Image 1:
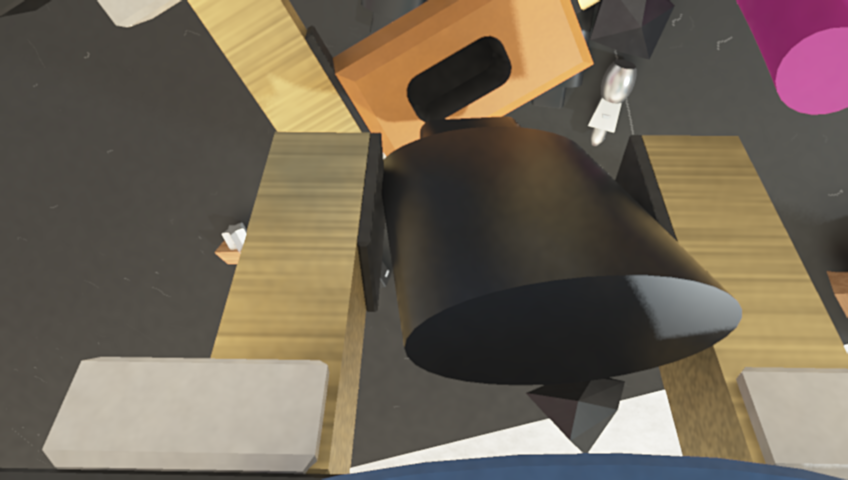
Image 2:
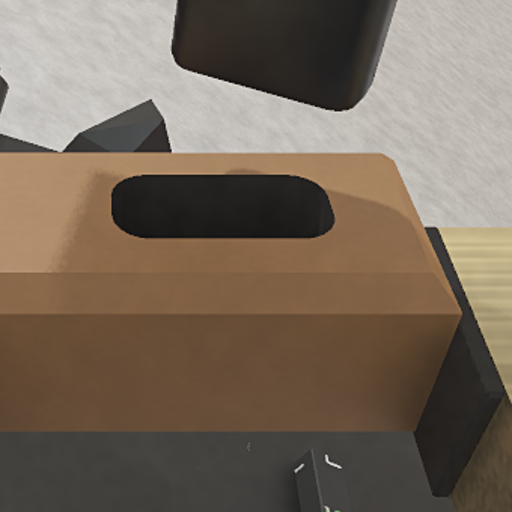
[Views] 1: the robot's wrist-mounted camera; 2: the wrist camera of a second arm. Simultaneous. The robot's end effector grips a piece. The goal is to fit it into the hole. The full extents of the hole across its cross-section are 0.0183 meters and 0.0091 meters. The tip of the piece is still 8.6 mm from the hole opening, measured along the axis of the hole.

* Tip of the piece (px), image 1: [468, 137]
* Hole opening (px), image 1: [459, 80]
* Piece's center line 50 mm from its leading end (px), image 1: [573, 324]
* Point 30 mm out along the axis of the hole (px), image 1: [511, 135]
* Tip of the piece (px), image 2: [268, 72]
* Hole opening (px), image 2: [221, 205]
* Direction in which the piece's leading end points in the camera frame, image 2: [-0.05, 0.70, 0.71]
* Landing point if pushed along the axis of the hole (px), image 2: [254, 164]
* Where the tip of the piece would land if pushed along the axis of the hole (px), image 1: [456, 122]

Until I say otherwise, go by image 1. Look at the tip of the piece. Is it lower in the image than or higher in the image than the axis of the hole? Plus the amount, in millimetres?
Lower, 7.1 mm

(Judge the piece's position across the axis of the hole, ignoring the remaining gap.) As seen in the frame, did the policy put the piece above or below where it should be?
Below

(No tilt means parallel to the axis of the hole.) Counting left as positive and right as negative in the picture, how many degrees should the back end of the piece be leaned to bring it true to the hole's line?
-2.5°

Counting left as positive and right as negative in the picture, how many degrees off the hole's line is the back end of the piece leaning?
2.5°

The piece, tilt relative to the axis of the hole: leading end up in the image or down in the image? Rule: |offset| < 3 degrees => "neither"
neither

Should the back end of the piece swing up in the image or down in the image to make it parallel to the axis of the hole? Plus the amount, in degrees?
Up, 1.2 degrees

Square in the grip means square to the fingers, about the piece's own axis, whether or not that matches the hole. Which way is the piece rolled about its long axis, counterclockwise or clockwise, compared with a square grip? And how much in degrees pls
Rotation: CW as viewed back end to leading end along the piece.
Counterclockwise, 0.8 degrees

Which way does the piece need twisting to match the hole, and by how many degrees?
Counterclockwise, 27.3°

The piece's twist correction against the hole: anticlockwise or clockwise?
The twist correction is anticlockwise.

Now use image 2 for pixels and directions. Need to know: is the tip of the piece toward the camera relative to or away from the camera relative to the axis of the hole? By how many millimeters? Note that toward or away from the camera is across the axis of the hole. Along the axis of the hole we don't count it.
Away, 6.8 mm
